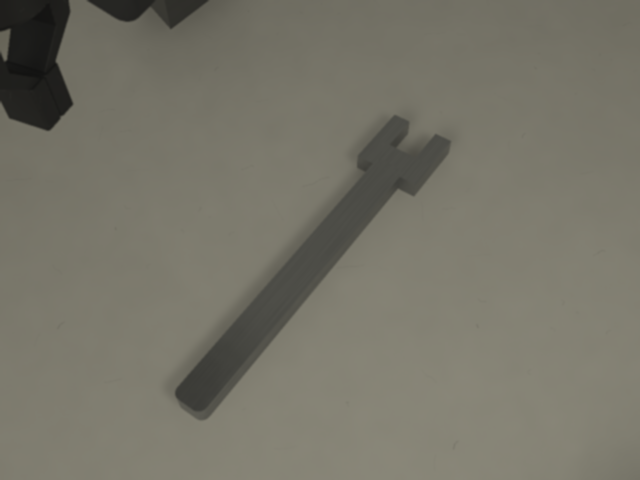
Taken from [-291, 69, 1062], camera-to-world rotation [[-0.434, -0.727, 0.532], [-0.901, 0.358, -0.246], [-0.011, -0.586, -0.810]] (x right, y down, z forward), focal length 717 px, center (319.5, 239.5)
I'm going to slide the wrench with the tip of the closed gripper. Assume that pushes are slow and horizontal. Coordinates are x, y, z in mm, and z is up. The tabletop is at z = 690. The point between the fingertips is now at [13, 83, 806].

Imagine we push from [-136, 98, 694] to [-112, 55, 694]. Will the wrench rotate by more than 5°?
No
